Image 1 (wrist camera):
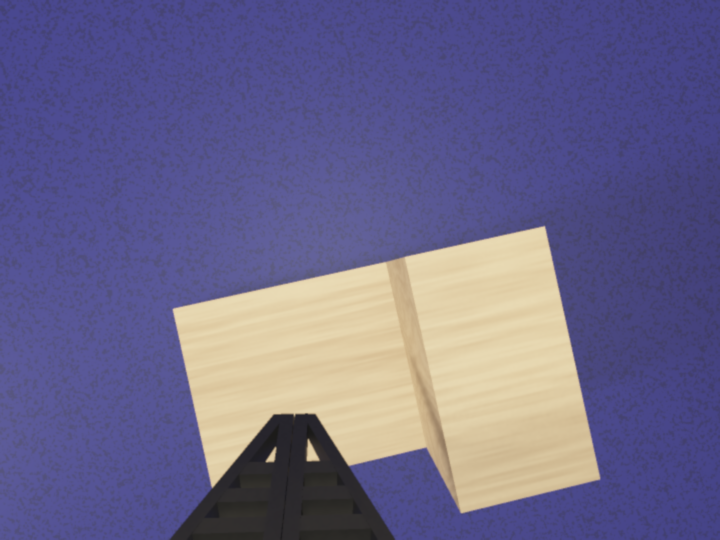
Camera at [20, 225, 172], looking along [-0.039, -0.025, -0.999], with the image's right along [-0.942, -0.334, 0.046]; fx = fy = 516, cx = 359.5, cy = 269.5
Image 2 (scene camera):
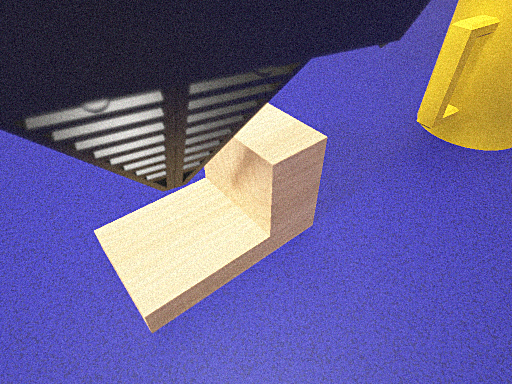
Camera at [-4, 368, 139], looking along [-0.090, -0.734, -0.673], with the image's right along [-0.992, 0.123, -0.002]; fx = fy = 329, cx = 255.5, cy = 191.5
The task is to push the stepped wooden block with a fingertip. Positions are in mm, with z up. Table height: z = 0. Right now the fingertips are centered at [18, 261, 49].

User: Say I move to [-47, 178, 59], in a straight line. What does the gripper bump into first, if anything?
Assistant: The stepped wooden block

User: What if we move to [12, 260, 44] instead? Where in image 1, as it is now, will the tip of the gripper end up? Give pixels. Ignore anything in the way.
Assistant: [321, 420]
